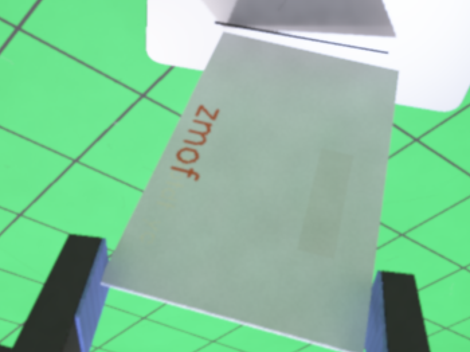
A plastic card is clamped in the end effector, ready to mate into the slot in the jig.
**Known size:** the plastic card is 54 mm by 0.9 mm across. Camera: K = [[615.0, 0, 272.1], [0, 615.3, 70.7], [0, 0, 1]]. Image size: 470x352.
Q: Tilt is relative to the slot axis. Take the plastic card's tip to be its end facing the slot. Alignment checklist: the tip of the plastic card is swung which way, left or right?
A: right

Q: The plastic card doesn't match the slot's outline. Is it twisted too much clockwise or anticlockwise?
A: anticlockwise

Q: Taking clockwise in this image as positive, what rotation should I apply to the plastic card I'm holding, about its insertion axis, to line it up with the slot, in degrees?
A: +4°

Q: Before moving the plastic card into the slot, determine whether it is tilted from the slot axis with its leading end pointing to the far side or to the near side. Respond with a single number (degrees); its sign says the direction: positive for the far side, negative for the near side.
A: 1

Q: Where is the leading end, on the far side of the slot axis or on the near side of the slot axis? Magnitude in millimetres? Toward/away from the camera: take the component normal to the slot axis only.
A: 0.5 mm to the far side

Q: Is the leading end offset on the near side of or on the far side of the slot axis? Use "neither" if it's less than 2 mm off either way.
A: neither

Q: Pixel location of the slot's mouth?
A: [302, 37]

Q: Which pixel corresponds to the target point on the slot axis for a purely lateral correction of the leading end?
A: [301, 49]

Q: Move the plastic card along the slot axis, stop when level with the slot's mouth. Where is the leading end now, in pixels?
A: [310, 39]

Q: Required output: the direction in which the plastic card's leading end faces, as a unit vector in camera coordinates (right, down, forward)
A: [0.23, -0.64, 0.74]

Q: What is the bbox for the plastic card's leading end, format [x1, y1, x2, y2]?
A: [227, 31, 395, 71]

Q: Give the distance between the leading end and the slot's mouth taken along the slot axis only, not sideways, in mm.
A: 5.5

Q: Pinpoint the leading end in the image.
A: [309, 51]

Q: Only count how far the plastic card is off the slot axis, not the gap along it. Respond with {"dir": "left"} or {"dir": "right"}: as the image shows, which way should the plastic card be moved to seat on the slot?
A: {"dir": "left"}

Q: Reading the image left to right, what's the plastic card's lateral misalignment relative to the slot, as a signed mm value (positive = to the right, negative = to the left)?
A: +2.6 mm

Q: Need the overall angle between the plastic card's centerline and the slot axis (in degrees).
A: 9
